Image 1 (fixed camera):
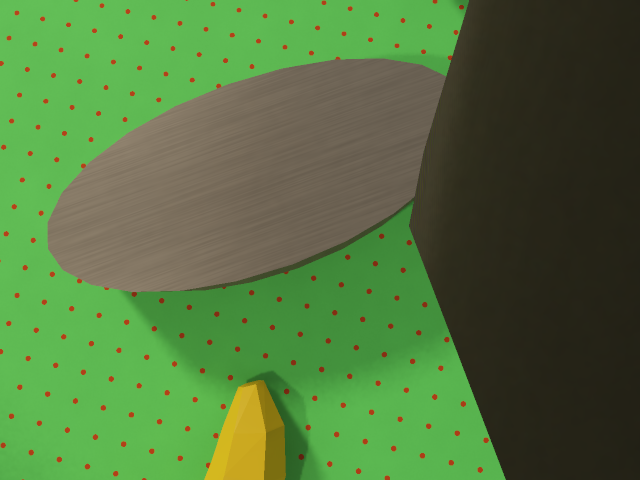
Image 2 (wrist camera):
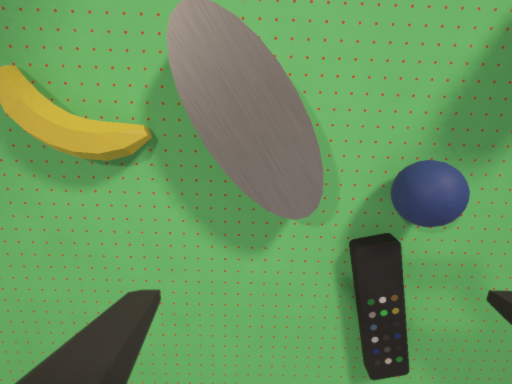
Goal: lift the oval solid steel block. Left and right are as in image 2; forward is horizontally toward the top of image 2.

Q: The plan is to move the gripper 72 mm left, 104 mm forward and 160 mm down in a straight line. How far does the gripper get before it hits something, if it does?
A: About 192 mm
